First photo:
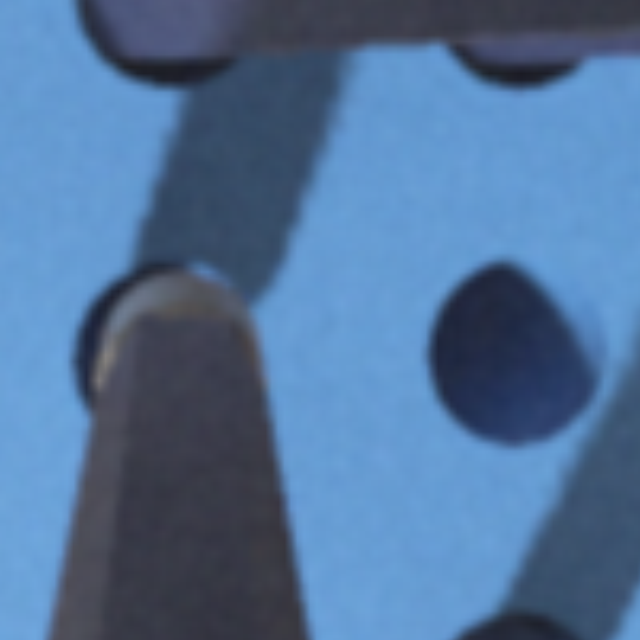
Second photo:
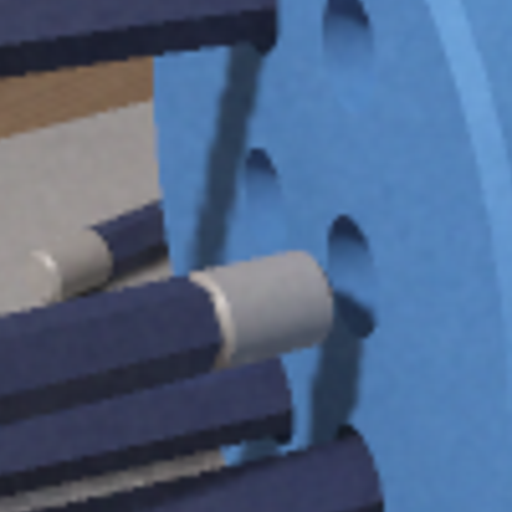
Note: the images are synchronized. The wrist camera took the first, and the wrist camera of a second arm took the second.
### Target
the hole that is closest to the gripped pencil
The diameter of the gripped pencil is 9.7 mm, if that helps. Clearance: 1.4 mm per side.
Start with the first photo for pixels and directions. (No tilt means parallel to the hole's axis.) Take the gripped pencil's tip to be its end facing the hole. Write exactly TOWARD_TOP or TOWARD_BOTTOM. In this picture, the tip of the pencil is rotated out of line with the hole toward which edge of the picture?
TOWARD_TOP

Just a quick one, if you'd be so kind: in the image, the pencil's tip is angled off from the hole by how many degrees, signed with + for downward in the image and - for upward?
-4°

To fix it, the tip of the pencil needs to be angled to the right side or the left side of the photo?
It needs to be angled to the left side.

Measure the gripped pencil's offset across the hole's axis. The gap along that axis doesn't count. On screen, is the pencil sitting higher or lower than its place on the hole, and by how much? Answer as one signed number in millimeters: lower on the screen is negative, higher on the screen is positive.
+1.2 mm
